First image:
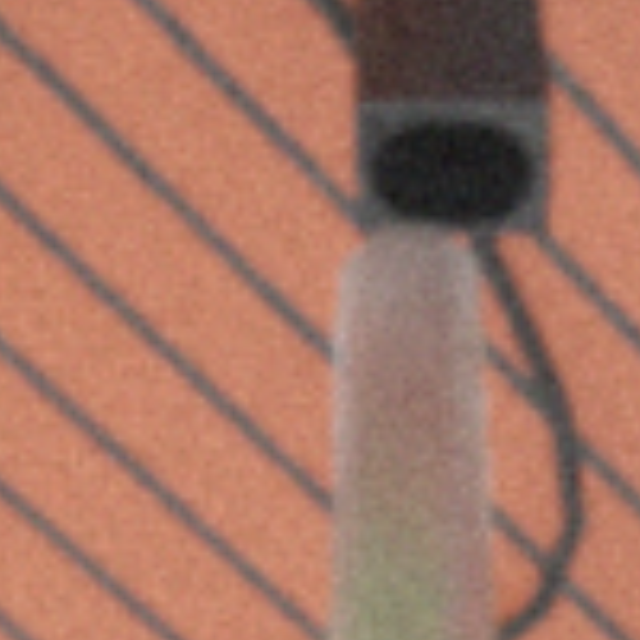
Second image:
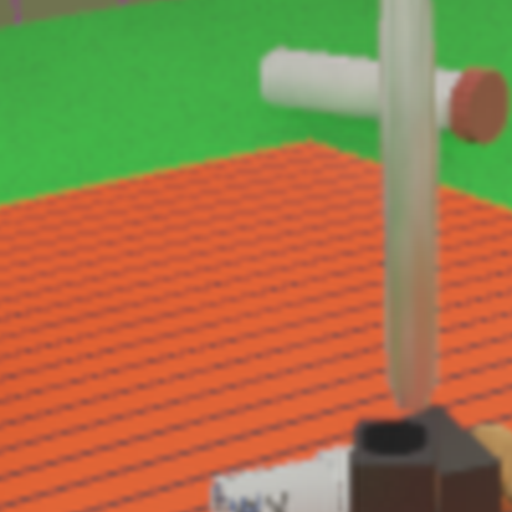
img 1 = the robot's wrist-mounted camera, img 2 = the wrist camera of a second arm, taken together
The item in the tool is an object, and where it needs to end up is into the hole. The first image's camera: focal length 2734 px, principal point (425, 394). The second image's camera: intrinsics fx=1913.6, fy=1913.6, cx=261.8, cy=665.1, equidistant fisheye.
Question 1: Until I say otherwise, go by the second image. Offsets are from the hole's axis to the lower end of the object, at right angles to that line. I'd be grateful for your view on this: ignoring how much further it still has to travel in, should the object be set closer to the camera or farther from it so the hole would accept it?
farther
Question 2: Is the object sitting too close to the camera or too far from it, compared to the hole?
Too close
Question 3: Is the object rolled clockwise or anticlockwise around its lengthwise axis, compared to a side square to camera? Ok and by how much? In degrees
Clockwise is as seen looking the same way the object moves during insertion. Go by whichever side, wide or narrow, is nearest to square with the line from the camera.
Hard to tell from this view: somewhere between 5.0° clockwise and 27.0° anticlockwise. I'd look again from closer, or from another side.
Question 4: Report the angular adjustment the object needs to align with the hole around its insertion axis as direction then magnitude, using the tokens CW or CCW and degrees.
CW 6.1
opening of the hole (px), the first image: (453, 174)
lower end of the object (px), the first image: (408, 249)
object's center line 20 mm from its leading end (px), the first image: (409, 407)
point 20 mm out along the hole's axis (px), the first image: (458, 322)
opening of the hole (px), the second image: (394, 437)
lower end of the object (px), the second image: (412, 403)
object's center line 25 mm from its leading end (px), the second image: (409, 217)
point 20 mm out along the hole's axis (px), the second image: (391, 294)
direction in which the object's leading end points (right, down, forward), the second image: [0.04, 0.87, 0.50]
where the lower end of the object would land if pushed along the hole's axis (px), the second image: (412, 447)
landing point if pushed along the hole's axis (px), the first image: (408, 205)
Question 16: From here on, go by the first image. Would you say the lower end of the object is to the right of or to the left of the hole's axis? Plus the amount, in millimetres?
3.3 mm left
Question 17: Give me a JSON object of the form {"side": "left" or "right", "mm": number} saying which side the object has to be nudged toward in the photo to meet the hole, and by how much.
{"side": "right", "mm": 3.3}
